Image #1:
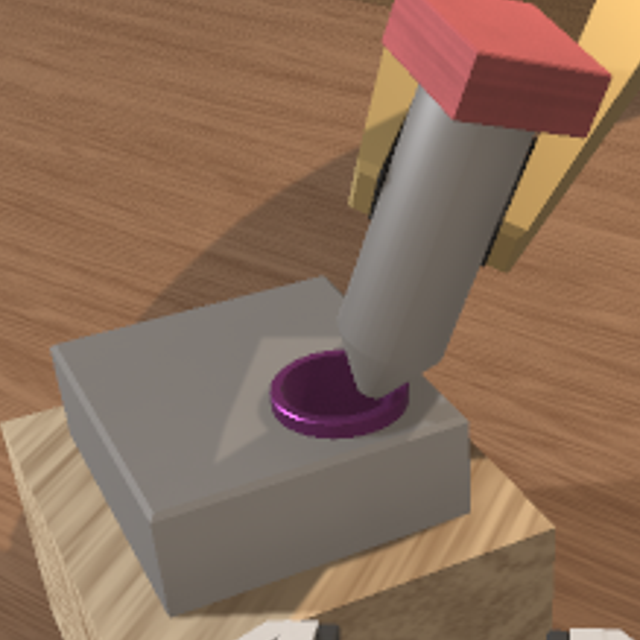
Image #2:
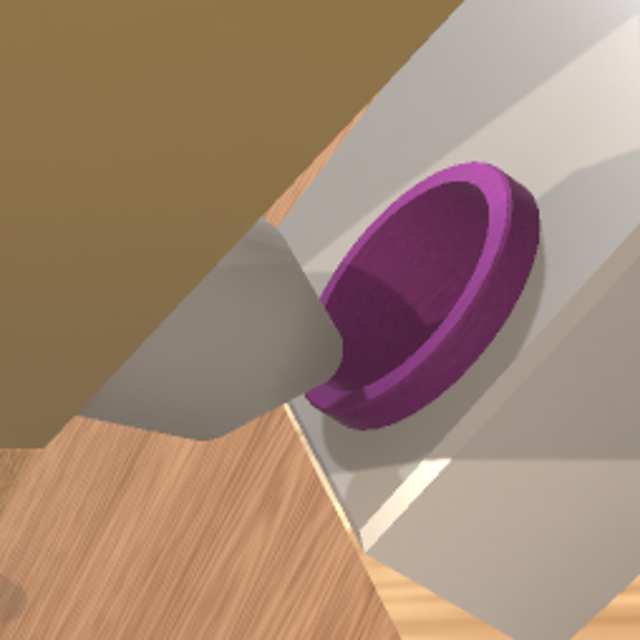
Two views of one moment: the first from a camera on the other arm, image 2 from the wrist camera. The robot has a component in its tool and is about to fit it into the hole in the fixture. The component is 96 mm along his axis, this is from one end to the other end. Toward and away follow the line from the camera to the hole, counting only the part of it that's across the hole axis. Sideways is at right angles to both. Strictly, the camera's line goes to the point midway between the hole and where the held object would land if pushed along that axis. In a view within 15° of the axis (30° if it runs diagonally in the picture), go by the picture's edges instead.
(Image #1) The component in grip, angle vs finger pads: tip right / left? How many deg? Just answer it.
0°
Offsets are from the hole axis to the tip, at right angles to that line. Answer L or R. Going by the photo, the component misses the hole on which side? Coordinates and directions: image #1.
R
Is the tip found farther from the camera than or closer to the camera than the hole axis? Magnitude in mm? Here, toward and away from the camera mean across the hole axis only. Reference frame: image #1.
Closer, 8.9 mm
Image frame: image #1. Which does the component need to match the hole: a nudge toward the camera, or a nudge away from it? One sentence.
It needs a nudge away from the camera.
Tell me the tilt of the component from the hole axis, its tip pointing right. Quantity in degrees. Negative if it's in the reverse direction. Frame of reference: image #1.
-21
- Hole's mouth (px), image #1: (339, 384)
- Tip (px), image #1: (370, 389)
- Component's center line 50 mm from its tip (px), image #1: (436, 215)
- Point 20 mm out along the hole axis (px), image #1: (333, 316)
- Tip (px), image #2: (321, 355)
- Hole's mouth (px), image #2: (394, 286)
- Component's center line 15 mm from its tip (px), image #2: (227, 330)
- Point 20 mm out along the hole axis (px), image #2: (268, 203)
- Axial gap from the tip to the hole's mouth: 3.5 mm
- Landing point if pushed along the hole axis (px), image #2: (343, 369)
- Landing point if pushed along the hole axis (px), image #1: (371, 401)
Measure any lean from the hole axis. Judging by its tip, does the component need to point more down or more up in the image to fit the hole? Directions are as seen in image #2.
down
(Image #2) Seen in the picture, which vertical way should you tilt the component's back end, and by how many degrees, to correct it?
Up, 12°
